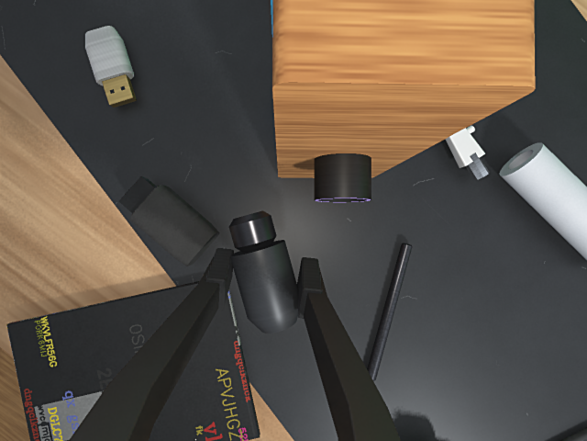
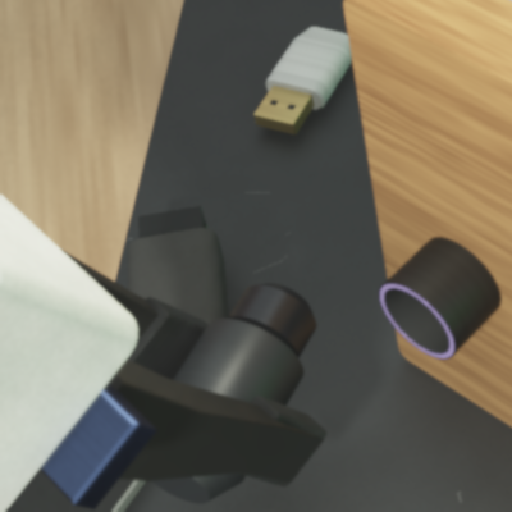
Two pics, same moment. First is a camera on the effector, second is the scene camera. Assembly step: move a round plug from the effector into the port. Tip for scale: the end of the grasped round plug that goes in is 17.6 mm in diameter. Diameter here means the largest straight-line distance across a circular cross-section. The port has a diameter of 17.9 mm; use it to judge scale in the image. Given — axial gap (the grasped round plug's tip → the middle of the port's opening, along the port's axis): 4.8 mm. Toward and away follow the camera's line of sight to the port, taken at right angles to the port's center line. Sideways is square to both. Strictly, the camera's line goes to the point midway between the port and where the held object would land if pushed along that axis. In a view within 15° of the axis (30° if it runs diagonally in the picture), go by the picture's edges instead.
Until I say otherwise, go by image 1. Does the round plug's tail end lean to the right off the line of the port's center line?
yes
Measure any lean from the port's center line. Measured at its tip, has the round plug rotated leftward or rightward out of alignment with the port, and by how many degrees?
Leftward, 15°
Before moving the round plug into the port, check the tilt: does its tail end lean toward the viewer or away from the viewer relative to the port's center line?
away
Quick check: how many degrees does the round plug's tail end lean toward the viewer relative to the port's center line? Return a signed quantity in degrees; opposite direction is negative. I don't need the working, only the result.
-4
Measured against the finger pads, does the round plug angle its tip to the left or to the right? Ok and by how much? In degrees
22° left
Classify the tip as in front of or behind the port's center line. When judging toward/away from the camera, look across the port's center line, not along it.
behind
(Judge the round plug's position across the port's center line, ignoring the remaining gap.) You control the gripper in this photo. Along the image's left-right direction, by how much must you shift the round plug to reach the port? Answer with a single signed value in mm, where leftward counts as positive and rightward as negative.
-36.1 mm
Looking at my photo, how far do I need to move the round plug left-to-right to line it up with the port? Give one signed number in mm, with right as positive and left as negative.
+36.1 mm
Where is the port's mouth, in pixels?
[342, 200]
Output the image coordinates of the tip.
[248, 214]
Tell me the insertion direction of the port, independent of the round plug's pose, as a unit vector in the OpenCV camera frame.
[0.00, -1.00, 0.02]
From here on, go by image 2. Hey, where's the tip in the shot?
[286, 300]
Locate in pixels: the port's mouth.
[416, 321]
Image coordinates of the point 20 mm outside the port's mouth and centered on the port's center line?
[350, 387]
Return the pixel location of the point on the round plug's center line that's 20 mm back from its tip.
[241, 374]
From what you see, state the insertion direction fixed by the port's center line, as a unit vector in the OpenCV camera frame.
[0.58, -0.59, 0.56]
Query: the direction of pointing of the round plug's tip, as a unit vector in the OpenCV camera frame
[0.34, -0.72, 0.61]
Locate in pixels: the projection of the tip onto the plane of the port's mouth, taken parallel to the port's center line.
[301, 286]
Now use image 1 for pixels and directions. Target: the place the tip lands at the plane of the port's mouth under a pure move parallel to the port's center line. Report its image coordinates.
[248, 202]
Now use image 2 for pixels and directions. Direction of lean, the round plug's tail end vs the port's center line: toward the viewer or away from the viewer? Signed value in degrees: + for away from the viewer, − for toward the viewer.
-5
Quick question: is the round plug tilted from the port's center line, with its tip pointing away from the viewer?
yes
